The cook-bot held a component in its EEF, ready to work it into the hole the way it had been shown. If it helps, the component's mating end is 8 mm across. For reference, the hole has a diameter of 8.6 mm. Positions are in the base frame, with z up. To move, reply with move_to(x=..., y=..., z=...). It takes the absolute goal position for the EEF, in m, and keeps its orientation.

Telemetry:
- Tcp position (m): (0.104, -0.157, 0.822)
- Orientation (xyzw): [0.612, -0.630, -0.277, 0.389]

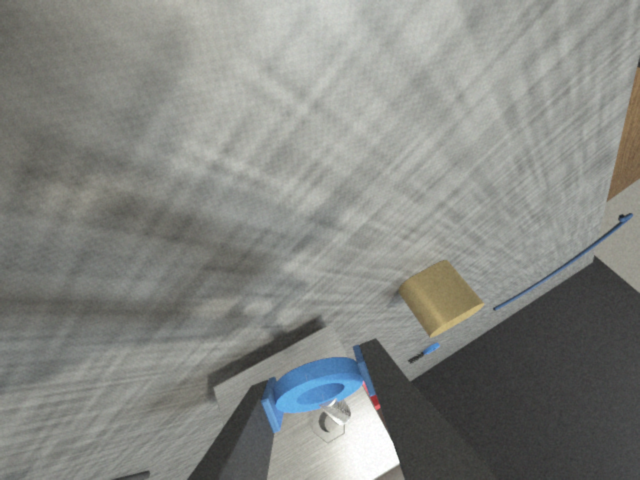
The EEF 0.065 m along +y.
move_to(x=0.104, y=-0.092, z=0.822)
